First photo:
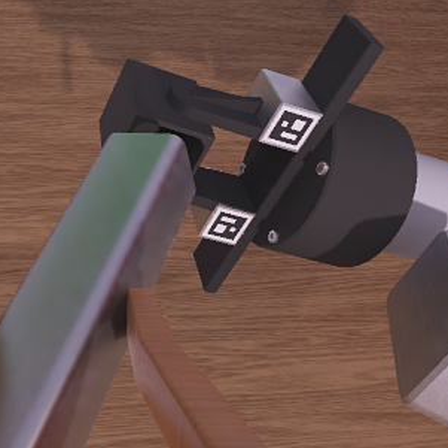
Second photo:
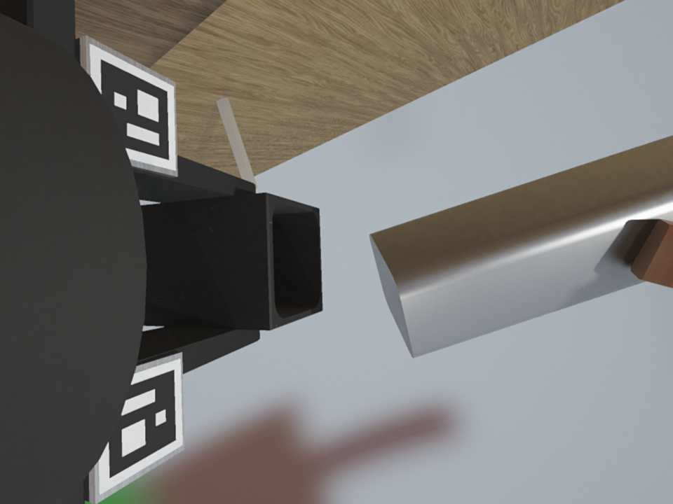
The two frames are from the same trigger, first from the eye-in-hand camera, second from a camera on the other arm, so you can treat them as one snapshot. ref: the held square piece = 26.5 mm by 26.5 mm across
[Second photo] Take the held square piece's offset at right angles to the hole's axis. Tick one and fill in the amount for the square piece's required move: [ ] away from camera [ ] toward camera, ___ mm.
Toward camera, 9.9 mm
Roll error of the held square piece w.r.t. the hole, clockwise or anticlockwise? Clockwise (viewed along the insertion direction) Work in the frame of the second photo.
anticlockwise
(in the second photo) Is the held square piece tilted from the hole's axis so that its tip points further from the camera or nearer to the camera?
nearer
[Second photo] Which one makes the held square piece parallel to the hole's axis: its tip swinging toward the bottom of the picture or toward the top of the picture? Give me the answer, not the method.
up
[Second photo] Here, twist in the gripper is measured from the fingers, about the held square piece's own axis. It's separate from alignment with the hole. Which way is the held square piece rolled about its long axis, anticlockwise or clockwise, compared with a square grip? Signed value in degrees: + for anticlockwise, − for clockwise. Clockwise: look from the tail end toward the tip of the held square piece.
+19.1
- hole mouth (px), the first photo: (158, 160)
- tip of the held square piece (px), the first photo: (151, 165)
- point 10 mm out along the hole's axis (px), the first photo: (161, 176)
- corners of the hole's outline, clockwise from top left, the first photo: (139, 119), (209, 141), (176, 198), (110, 178)
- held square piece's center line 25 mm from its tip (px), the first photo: (124, 218)
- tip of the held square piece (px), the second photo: (390, 294)
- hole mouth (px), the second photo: (299, 260)
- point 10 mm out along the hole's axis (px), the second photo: (336, 259)
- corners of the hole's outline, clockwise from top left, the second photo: (271, 200), (318, 213), (321, 306), (275, 321)
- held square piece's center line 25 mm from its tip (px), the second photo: (482, 263)
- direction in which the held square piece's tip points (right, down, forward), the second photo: [-0.95, 0.31, -0.01]
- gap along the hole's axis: 21.0 mm
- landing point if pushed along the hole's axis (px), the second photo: (315, 294)
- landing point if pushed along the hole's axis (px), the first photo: (145, 131)
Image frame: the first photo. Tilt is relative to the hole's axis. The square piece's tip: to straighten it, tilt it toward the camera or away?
Away, by 3.4°.
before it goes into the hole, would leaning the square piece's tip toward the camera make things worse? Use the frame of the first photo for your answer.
yes
